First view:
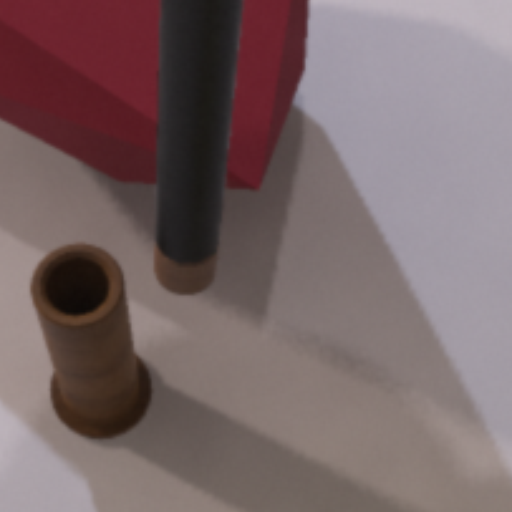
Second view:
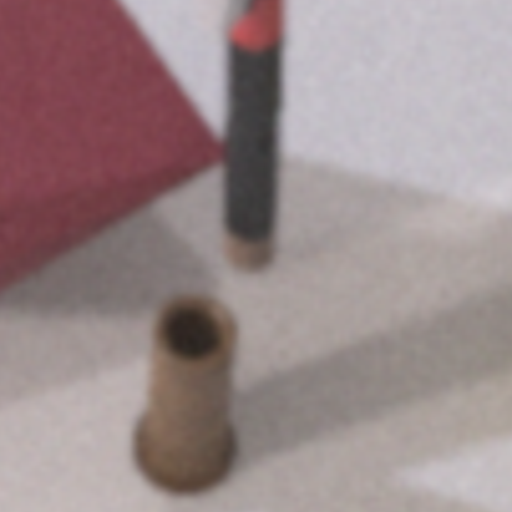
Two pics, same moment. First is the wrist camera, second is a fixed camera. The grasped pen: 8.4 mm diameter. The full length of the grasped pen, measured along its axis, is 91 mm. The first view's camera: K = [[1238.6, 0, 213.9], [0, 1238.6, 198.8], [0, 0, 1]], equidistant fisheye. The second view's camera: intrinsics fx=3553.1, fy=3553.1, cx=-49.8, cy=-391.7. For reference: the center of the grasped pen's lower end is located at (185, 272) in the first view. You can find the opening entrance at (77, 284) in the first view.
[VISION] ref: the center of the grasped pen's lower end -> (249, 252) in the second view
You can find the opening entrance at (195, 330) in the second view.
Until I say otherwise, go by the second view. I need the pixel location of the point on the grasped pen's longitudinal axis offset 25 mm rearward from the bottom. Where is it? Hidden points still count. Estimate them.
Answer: (252, 159)

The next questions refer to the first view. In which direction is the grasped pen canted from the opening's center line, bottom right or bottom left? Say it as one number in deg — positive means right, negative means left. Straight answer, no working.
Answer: -3

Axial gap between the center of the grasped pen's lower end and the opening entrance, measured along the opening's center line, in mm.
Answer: 1.8 mm

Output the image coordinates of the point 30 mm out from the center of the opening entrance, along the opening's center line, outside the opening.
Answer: (52, 171)

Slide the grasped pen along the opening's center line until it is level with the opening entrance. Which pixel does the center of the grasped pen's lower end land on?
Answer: (185, 278)

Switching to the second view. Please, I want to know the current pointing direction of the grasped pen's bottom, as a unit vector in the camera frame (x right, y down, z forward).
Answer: [0.04, 0.68, 0.73]

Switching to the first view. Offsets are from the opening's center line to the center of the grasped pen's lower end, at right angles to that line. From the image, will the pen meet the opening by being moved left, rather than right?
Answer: Yes

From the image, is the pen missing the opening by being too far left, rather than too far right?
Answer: No

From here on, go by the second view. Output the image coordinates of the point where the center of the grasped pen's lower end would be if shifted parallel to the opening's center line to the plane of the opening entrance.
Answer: (248, 258)

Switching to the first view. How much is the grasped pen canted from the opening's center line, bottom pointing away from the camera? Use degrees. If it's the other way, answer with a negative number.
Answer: -4

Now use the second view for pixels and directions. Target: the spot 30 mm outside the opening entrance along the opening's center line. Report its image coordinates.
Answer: (204, 236)

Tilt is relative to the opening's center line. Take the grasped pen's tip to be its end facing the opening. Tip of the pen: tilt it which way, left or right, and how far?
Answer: 3° to the left

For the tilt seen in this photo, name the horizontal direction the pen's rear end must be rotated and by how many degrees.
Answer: Right, 3°

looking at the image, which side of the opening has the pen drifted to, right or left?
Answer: right

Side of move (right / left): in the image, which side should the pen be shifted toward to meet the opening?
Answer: Left
